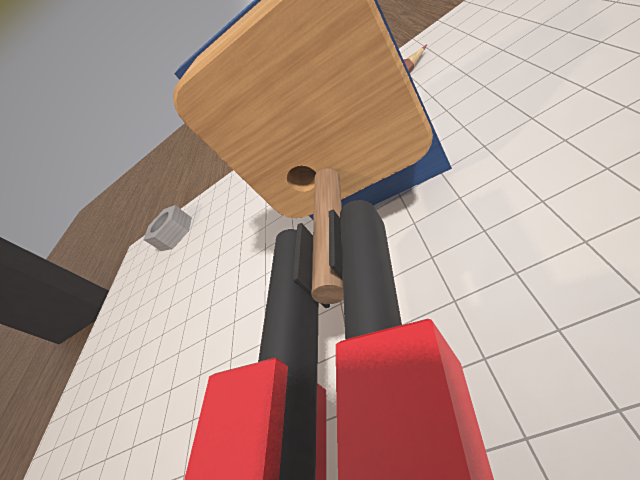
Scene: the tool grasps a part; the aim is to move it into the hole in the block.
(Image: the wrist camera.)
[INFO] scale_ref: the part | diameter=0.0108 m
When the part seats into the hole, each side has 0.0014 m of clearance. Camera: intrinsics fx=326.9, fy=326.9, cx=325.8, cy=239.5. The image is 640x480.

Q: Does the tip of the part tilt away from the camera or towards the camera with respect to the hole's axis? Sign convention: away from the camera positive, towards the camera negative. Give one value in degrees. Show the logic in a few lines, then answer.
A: Tip at (327, 178)
50 mm back along its center line: (328, 273)
If it were straight, that would be at (327, 272)
The difference has a component of 0.6 px away from the camera
At about 1.88 px/mm, that's 0.6 / 1.88 = 0.3 mm
Its rear end leans asin(0.3 / 50) = 0° that way
=> 0
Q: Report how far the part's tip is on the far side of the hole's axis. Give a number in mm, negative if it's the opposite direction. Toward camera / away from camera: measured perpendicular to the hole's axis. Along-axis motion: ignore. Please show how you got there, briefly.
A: Tip at (327, 178), hole at (302, 179)
Gap along the axis ≈ 1.5 mm
Pushed straight in, it lands at (327, 176)
Its miss has a component of 3.2 px towards the camera
Scale that way ≈ 1.9 px/mm
Offset = 3.2 / 1.9 = 1.7 mm
=> -1.7
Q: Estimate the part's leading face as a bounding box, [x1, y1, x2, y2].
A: [314, 168, 339, 188]
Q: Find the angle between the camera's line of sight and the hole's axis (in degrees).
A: 37
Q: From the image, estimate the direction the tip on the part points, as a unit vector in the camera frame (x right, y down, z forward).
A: [-0.01, -0.74, 0.68]
